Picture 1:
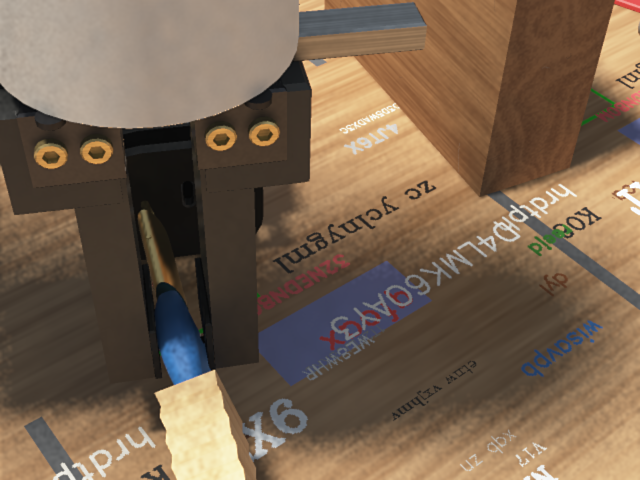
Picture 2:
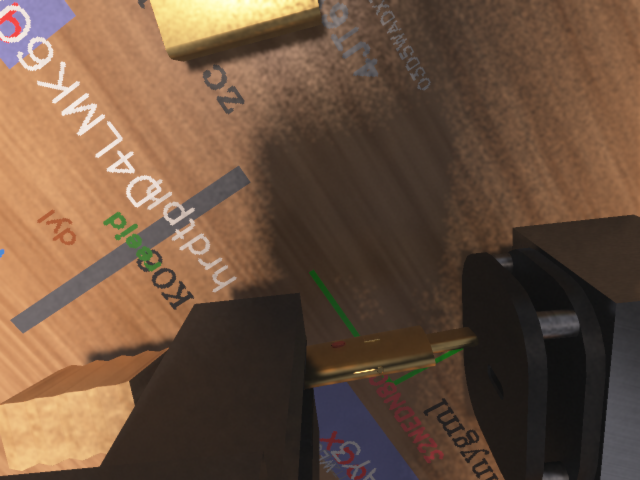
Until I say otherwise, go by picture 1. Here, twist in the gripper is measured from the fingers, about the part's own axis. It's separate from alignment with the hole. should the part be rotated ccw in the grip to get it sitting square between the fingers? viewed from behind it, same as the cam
no

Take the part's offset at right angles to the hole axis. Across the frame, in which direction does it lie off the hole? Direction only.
left

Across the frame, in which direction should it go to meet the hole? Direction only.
right

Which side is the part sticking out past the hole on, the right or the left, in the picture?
left

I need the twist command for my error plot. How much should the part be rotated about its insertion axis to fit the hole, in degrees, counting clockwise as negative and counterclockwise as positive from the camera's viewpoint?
-14°

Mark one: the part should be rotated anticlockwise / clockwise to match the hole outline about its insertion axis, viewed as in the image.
clockwise

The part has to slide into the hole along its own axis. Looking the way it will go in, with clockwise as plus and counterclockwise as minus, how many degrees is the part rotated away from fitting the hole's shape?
-14°

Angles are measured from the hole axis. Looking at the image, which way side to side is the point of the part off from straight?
Left
